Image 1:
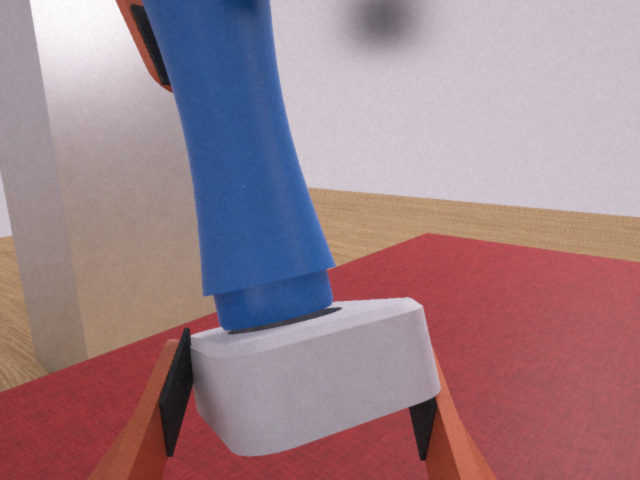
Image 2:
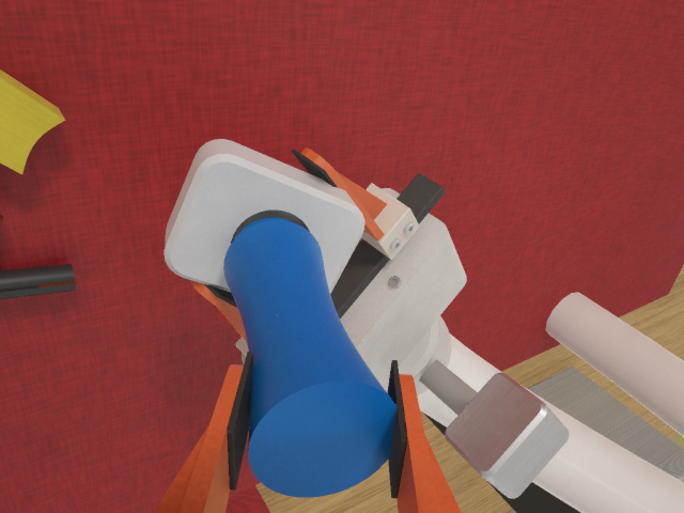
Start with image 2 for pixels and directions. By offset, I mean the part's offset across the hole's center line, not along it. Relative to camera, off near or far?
Far
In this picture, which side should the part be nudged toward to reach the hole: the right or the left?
It should be nudged toward the right.
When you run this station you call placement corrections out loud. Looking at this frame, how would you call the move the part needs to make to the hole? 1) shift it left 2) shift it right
2
